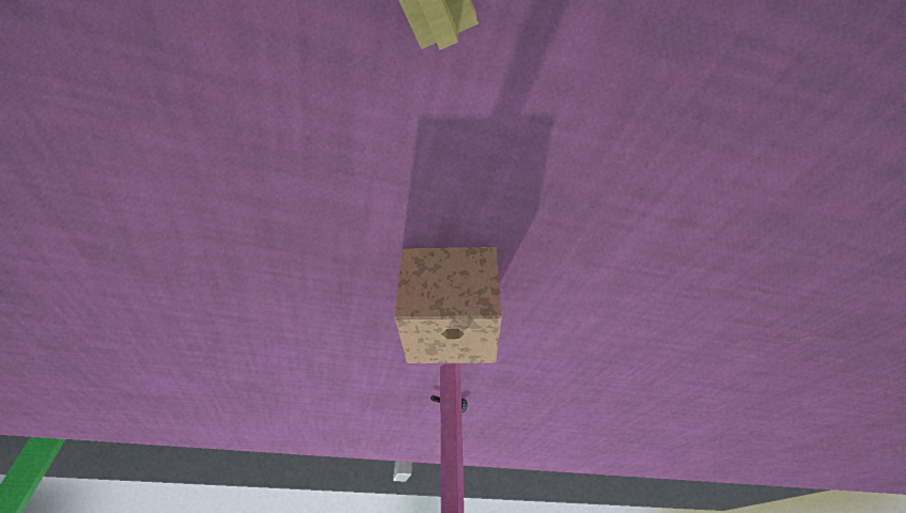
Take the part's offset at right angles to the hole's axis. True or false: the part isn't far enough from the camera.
False

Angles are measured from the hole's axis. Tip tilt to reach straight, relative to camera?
13° away from the camera.

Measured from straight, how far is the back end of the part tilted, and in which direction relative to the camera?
13°, away from the camera

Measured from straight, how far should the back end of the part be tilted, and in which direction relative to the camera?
13°, toward the camera

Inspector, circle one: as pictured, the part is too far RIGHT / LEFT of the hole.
Left

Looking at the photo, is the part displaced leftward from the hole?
Yes
